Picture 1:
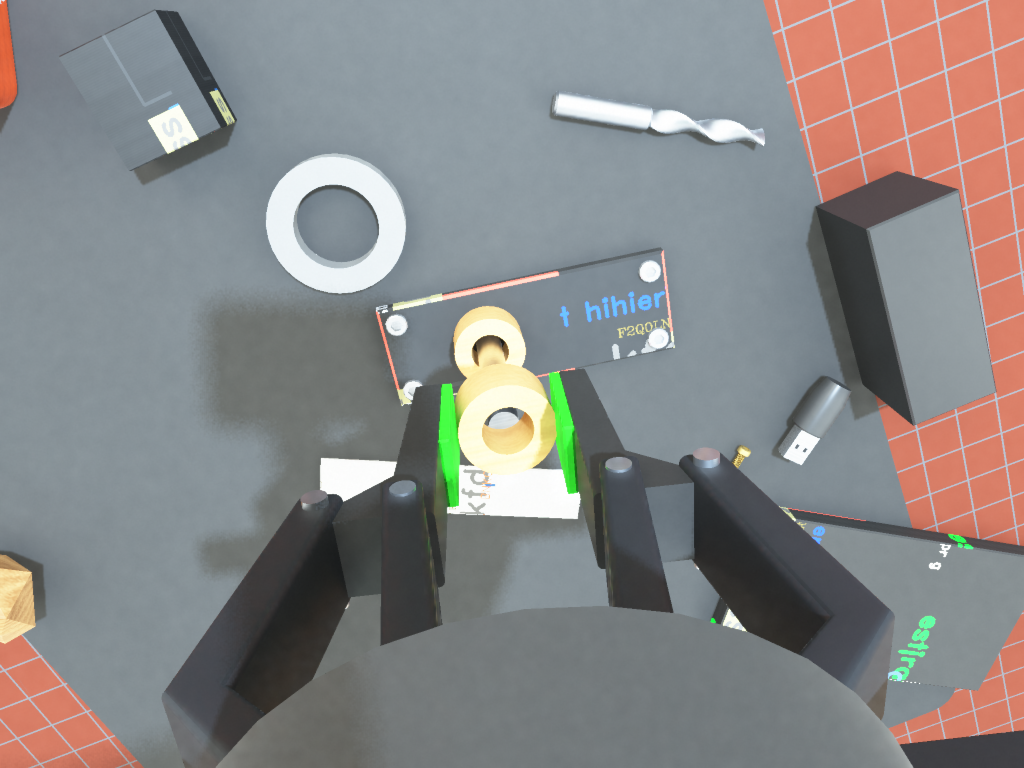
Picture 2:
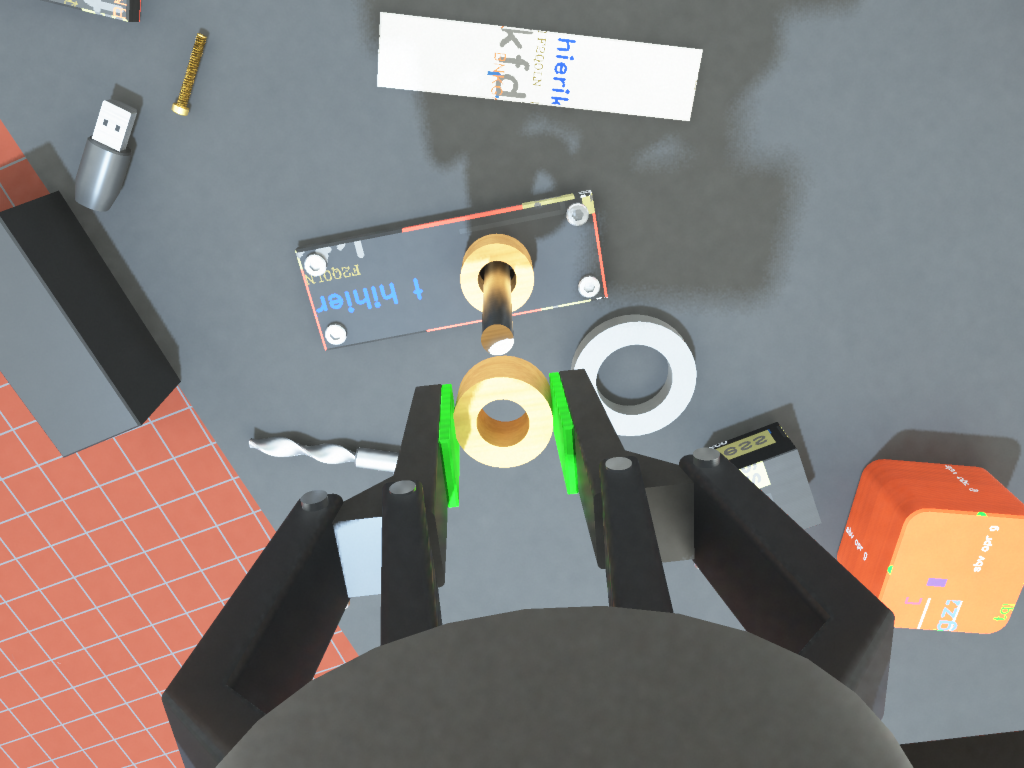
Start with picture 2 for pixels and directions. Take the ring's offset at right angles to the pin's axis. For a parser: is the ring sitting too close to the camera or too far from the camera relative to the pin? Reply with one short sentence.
It is too far from the camera.
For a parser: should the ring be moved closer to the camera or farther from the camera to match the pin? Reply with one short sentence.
It should be moved closer to the camera.
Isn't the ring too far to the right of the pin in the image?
Yes
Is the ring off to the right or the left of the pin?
It's off to the right.
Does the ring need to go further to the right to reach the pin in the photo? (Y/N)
N
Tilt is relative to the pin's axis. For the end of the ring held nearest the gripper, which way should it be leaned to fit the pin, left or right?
right
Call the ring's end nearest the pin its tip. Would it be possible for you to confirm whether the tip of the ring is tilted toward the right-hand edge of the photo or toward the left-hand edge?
It is tilted toward the right-hand edge.
